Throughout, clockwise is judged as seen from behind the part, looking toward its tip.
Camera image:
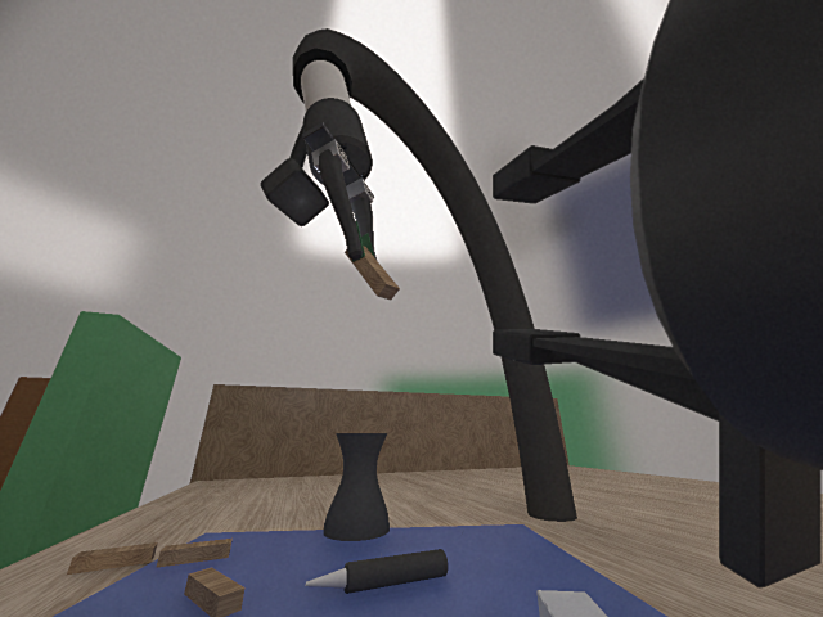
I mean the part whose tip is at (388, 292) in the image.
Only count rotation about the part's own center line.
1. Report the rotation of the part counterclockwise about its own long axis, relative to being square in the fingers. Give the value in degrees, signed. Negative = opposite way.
-17

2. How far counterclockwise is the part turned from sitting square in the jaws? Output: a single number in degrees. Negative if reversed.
-17
